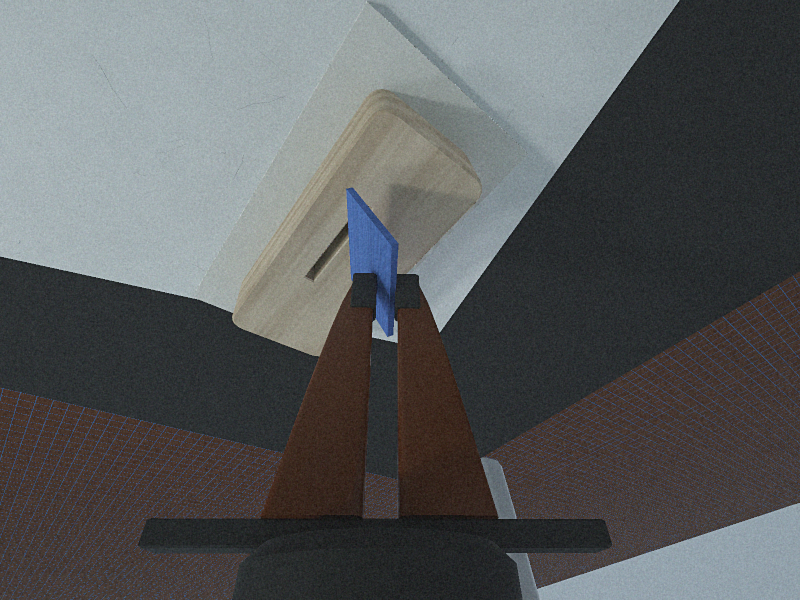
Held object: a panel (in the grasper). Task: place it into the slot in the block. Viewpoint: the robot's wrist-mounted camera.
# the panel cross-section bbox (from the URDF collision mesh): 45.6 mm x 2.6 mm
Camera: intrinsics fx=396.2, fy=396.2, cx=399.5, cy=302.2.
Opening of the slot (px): [336, 245]
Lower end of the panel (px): [351, 237]
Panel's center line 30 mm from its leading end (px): [383, 282]
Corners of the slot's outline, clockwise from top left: [363, 203], [372, 208], [313, 281], [305, 277]
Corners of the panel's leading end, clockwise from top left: [345, 188], [352, 187], [356, 277], [350, 278]
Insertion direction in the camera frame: [-0.10, -0.68, 0.72]
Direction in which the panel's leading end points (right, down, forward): [-0.46, -0.65, 0.60]
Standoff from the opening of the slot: 8.9 mm
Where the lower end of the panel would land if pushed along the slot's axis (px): [351, 225]
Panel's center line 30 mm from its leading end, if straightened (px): [352, 284]
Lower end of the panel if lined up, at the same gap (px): [336, 257]
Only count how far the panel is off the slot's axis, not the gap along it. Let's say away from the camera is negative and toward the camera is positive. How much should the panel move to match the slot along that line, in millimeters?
-10.2 mm
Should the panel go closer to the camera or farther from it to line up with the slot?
Farther
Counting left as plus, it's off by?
-6.4 mm
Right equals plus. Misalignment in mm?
6.4 mm
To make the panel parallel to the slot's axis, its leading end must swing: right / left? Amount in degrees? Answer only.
Right, 22°
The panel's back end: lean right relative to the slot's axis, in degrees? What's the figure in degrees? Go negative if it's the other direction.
22
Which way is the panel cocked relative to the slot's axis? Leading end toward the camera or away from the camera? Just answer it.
Toward
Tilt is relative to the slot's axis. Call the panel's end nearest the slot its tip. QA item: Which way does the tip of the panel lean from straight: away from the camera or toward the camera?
The tip leans 2° toward the camera.
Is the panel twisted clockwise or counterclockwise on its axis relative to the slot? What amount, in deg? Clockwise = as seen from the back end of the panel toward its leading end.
Counterclockwise, 37°
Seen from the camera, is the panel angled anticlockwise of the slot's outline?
Yes
